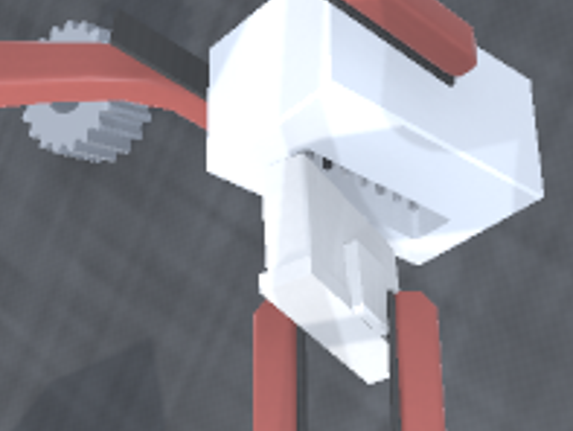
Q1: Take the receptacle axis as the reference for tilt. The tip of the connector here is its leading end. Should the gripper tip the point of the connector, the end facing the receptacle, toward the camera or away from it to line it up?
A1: Toward the camera
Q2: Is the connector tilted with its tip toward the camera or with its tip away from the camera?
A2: It's tilted 4° with its tip away from the camera.
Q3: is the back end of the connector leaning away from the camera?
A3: no
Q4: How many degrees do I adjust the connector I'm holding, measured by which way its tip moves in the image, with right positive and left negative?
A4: 3°
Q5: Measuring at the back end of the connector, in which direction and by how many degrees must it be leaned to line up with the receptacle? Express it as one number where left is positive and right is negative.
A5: +3°
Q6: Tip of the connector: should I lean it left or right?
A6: Right.
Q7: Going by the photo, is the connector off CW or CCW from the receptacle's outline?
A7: It's off 20° CW.
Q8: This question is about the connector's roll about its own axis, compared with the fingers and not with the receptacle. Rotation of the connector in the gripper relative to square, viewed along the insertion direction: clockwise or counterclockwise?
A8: Counterclockwise
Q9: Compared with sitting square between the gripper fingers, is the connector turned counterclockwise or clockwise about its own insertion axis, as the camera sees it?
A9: Counterclockwise
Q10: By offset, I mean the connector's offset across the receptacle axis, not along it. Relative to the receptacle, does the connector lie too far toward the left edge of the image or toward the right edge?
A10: It lies too far toward the left edge.
